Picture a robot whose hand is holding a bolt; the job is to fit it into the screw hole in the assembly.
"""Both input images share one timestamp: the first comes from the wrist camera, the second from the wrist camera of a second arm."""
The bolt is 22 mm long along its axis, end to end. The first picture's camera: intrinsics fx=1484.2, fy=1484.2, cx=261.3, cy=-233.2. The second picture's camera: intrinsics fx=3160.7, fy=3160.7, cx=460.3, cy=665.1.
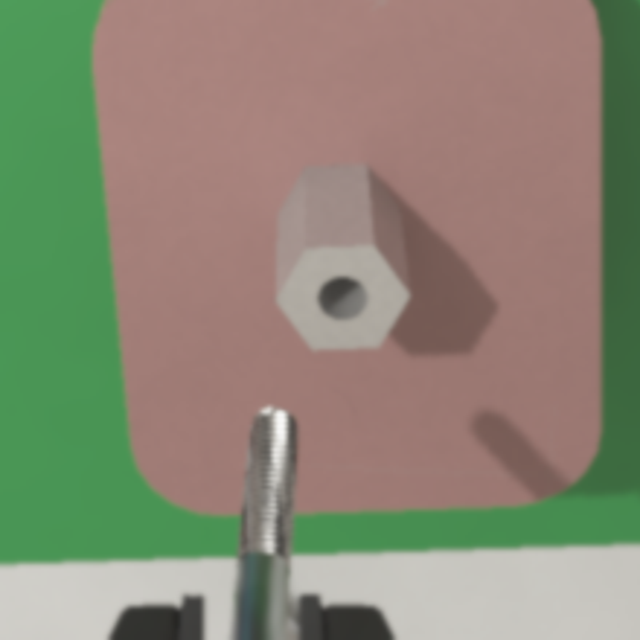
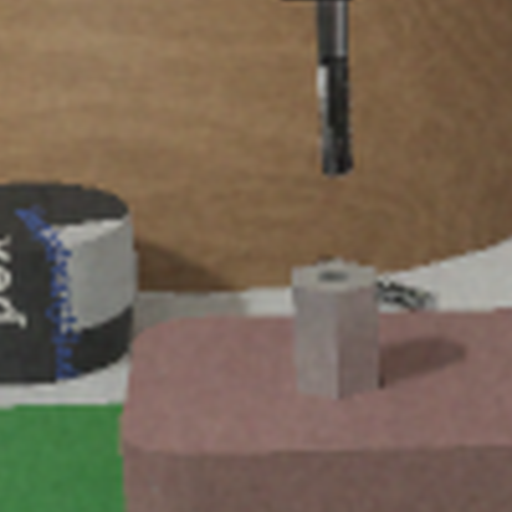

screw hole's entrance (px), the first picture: [342, 298]
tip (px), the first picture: [274, 427]
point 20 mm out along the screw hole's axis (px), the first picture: [353, 520]
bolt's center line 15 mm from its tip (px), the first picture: [258, 631]
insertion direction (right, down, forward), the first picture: [0.02, -0.26, 0.96]
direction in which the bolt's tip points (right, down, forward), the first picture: [0.06, -0.26, 0.96]
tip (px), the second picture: [337, 171]
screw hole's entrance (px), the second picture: [334, 276]
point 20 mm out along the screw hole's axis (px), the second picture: [327, 68]
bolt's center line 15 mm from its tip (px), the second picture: [331, 10]
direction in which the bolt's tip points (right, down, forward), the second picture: [0.02, 0.88, 0.48]
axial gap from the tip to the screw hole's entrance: 11.6 mm
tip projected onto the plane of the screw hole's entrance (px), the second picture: [341, 292]
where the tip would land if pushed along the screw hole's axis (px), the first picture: [277, 309]
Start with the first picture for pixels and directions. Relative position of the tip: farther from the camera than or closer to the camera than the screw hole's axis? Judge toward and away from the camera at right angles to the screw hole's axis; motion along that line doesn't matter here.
farther
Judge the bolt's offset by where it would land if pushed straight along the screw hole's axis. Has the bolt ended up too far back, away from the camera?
Yes
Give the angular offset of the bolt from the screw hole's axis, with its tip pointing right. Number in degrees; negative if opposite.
2
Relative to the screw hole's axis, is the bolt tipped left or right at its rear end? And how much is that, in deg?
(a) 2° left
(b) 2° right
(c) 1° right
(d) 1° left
a
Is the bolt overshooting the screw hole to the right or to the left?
left
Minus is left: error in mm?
-4.4 mm
